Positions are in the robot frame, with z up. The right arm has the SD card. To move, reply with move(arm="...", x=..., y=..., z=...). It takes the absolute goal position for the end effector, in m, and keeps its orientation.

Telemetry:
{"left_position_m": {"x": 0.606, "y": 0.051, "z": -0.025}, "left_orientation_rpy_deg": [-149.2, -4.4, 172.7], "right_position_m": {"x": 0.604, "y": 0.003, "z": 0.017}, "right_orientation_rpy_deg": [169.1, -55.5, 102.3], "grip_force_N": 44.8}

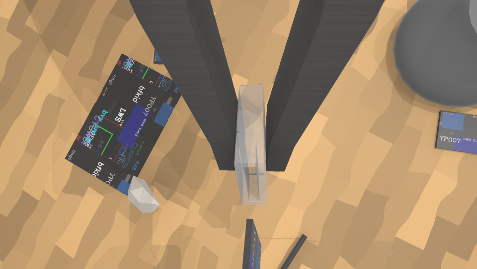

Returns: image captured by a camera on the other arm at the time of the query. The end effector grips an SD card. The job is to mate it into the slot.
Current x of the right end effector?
0.604 m
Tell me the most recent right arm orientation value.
[169.1, -55.5, 102.3]
